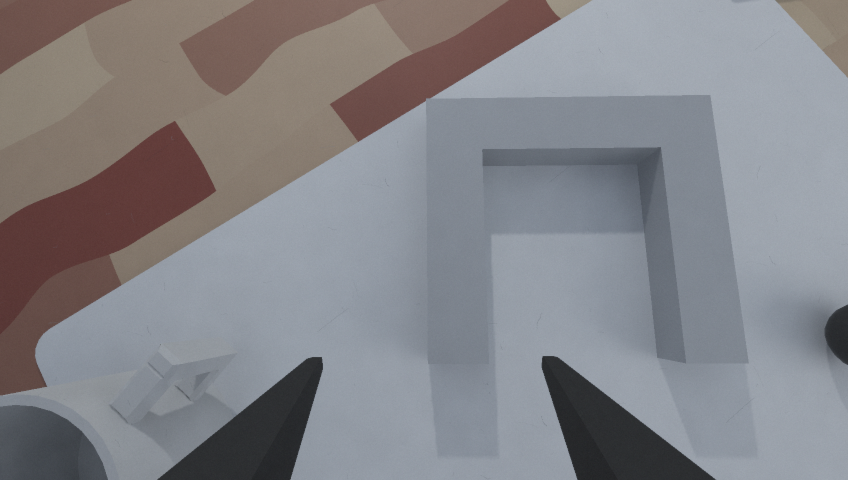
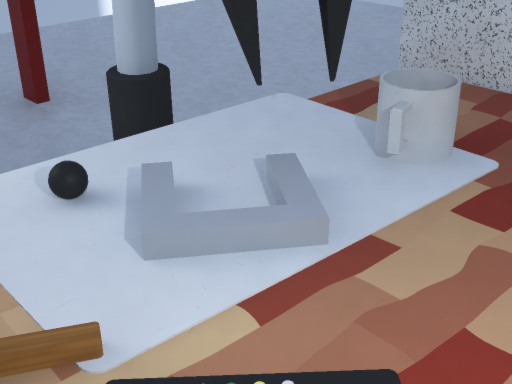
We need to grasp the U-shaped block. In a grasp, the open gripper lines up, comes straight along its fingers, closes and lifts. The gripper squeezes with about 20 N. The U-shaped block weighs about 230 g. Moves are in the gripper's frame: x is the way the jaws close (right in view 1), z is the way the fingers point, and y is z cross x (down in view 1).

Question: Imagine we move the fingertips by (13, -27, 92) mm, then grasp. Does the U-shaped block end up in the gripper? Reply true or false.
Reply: false

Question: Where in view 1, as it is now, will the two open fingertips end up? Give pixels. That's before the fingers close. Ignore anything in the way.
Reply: (390, 199) and (523, 198)

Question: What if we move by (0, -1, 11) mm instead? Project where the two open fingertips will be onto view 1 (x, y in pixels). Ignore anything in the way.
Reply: (330, 337) and (533, 336)

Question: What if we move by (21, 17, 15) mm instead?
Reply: (398, 376) and (587, 375)

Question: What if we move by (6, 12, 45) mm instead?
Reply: (366, 318) and (525, 317)

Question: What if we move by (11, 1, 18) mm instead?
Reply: (368, 331) and (560, 330)

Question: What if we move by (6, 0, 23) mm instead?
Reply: (355, 321) and (540, 319)

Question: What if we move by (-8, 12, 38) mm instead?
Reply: (329, 329) and (494, 328)

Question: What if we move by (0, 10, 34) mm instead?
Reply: (348, 328) and (517, 326)

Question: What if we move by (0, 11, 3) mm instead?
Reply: (328, 384) and (536, 383)
